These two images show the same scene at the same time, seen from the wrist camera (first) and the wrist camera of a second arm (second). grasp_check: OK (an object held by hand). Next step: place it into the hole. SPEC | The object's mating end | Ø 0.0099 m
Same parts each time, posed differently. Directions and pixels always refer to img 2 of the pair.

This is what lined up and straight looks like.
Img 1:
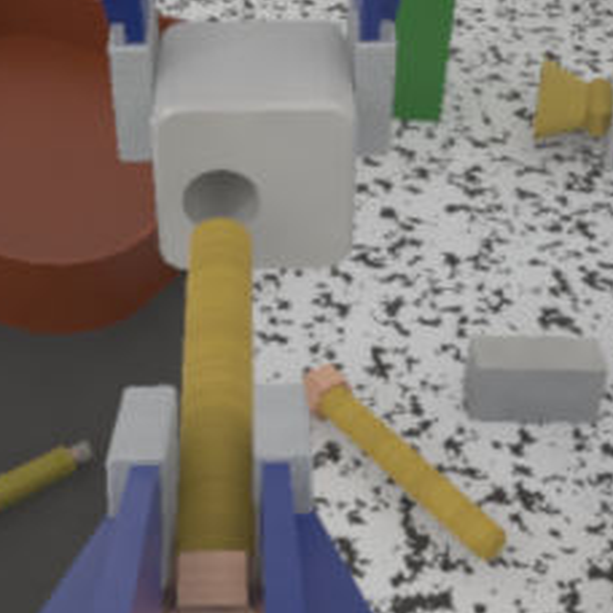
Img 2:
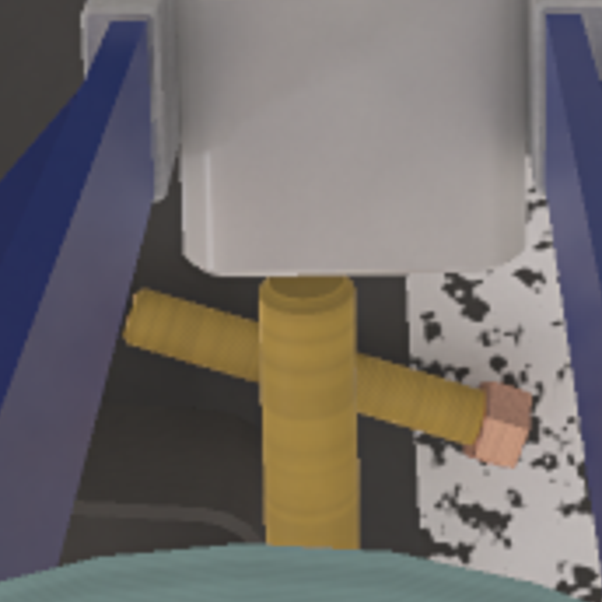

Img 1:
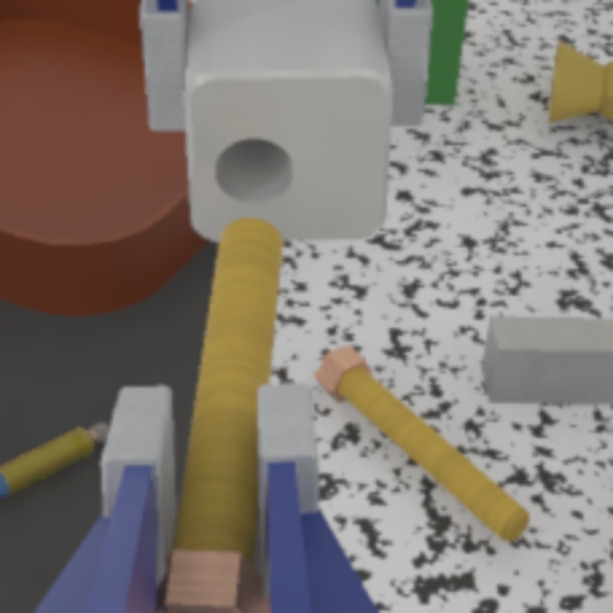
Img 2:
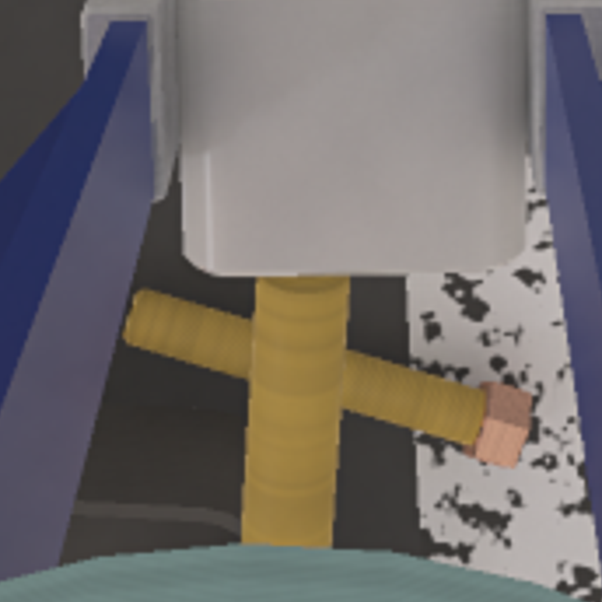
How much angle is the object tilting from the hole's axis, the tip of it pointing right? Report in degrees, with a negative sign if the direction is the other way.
5
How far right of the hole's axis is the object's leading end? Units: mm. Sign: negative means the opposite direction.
0
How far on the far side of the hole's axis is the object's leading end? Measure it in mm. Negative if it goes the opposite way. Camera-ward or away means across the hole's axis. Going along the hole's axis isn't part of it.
5
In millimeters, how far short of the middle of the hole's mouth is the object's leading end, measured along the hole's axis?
10 mm

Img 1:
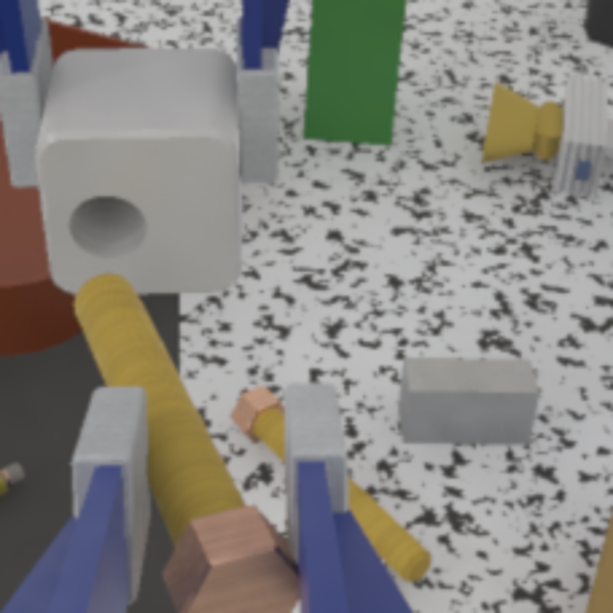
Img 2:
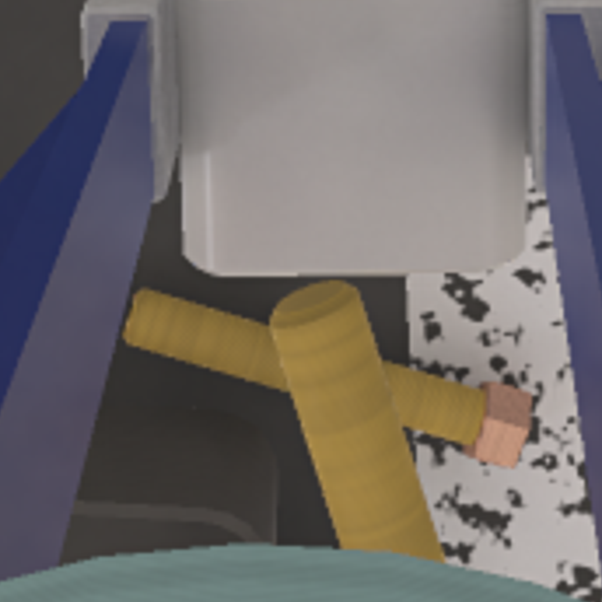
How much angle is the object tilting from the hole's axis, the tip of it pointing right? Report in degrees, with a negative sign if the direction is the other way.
-17
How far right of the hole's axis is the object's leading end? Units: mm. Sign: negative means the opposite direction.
0
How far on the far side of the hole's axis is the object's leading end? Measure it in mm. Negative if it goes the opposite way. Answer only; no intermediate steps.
4
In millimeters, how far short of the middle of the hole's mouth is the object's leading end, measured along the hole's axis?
14 mm

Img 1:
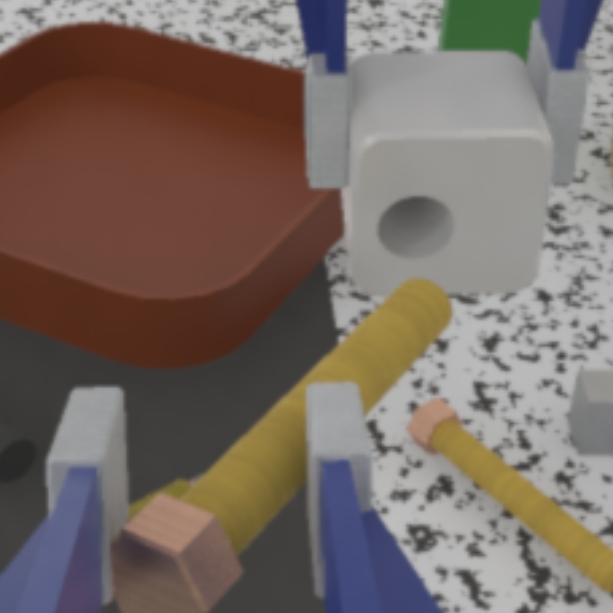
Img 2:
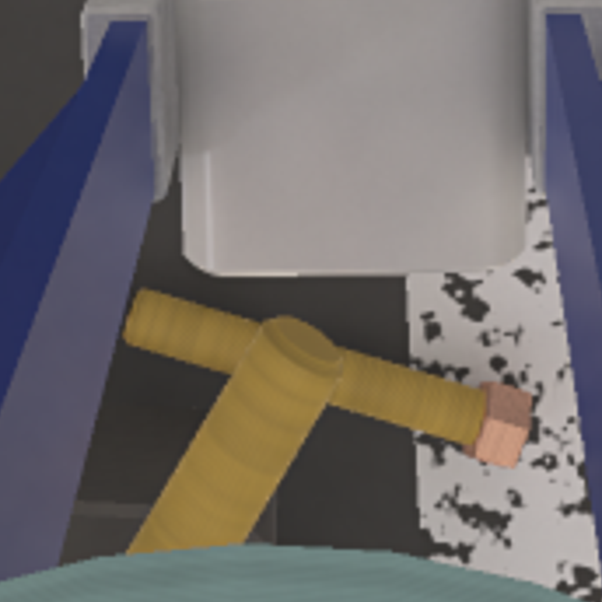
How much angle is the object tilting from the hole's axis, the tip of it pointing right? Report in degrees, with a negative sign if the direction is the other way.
32
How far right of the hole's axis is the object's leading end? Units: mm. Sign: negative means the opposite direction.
0
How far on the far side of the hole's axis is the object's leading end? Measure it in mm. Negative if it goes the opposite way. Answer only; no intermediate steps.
2
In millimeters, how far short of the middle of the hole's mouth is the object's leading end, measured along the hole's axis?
18 mm

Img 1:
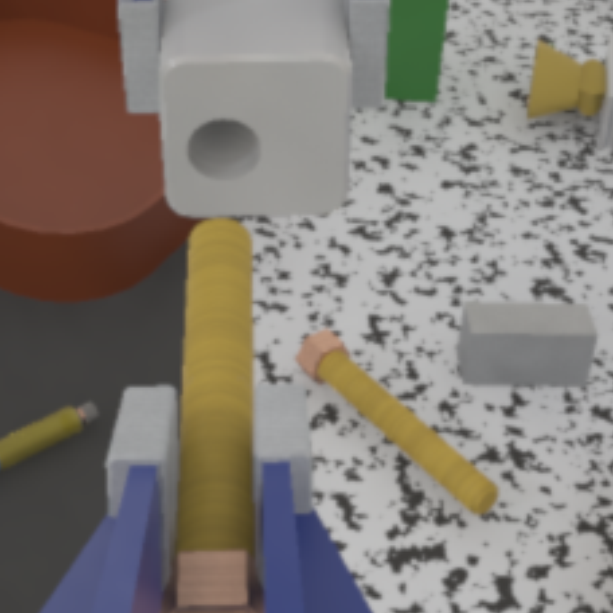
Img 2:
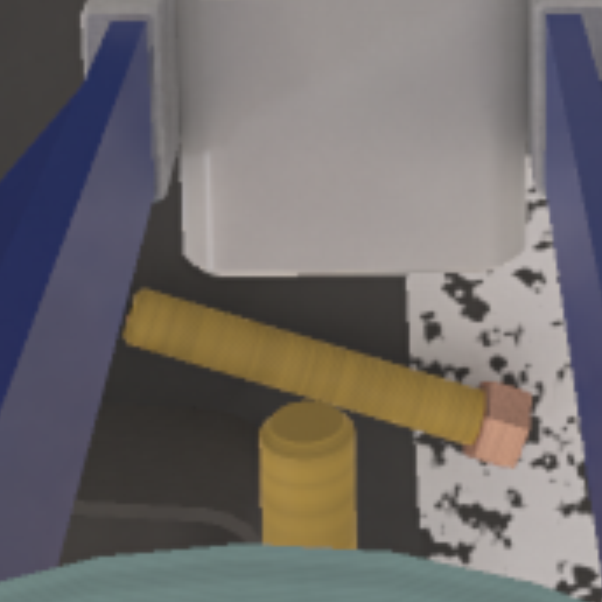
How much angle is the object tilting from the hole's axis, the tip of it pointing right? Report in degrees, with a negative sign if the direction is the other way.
0
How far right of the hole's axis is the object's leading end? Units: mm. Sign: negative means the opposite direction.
0
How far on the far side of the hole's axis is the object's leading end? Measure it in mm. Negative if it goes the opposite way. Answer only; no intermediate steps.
0
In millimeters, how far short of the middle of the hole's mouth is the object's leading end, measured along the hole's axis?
25 mm
